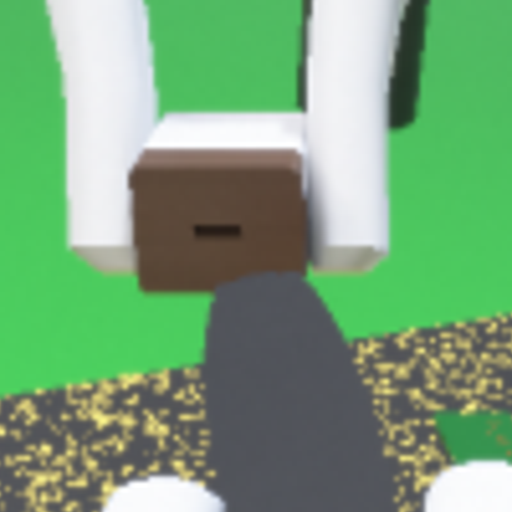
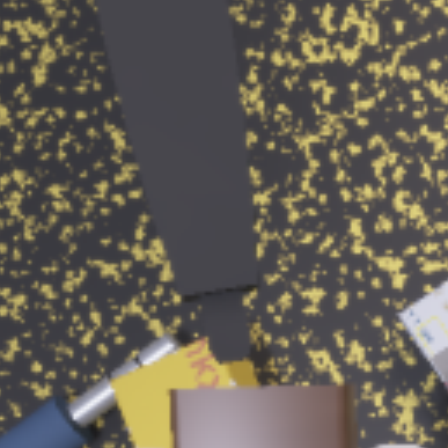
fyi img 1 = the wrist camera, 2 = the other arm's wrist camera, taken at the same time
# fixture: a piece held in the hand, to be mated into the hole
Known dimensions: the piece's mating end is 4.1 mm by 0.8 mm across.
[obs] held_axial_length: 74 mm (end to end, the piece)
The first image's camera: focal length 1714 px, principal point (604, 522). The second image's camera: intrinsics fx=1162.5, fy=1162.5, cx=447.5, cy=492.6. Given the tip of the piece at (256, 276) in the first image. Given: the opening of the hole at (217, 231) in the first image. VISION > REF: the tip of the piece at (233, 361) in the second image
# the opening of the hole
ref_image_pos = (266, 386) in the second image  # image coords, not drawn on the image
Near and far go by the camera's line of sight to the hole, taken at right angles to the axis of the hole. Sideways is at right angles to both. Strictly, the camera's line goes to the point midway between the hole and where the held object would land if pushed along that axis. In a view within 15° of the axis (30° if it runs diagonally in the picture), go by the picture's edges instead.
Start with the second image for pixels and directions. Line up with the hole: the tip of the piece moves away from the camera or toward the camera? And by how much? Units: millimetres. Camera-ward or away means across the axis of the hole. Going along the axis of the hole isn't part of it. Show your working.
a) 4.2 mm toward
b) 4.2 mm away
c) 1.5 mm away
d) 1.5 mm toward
The second image: tip at (233, 361), hole at (266, 386)
The first image: tip at (256, 276), hole at (217, 231)
Let g be the gap along the axis, d the offset away from the second image's camera, and s the offset to the right in the second image
s ≈ -3.0 mm
In the second image it looks 2.4 mm out along the axis: 1.0 g = 2.4
In the first image it looks 2.5 mm out along the axis: 0.29 g + 0.8 d + 0.52 s = 2.5
Solving: g = 2.4 mm, d = 4.2 mm
Final answer: a
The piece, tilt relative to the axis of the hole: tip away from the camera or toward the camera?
toward
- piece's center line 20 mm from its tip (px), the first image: (274, 353)
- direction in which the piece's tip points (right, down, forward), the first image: [-0.25, -0.45, 0.86]
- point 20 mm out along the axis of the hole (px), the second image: (258, 164)
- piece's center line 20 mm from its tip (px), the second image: (192, 151)
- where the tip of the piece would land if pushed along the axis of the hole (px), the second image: (234, 387)
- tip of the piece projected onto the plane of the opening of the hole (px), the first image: (258, 269)
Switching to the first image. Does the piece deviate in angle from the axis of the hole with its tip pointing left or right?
left
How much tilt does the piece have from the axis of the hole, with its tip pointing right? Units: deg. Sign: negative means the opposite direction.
-9
